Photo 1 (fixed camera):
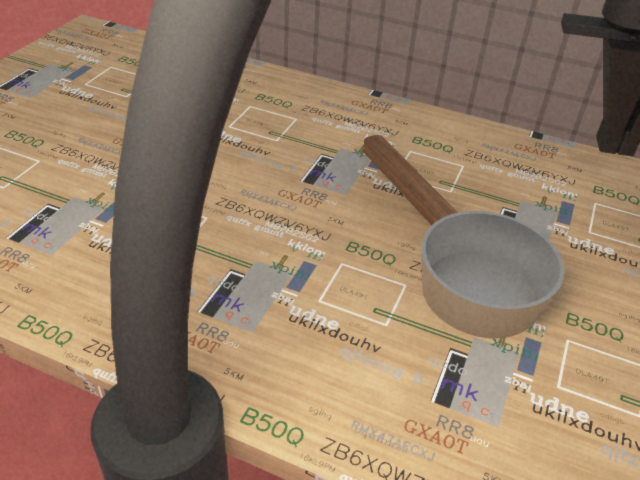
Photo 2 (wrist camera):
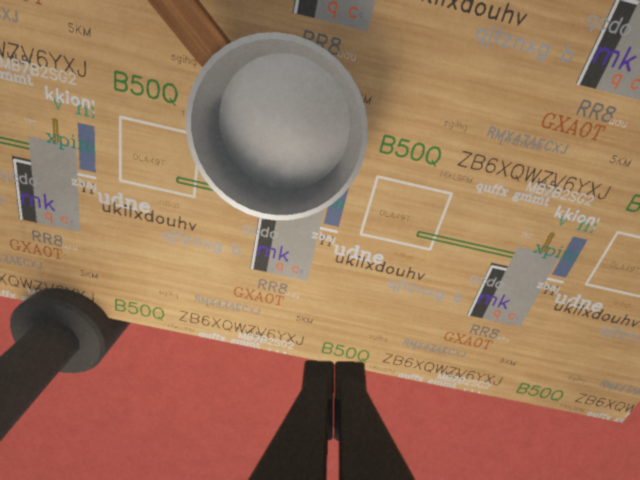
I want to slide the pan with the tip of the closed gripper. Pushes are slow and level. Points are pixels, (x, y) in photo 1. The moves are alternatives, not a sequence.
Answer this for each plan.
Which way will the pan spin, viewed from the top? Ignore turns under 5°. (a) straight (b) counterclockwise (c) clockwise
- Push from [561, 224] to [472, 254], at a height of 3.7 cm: a
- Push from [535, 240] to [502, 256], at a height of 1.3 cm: a
